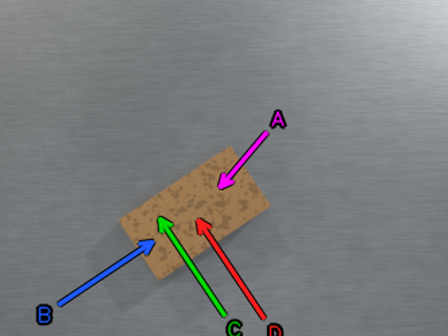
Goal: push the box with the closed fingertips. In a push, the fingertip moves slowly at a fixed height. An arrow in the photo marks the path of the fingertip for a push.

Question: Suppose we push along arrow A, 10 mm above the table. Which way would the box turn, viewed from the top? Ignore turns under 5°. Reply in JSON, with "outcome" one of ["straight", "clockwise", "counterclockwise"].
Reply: {"outcome": "straight"}
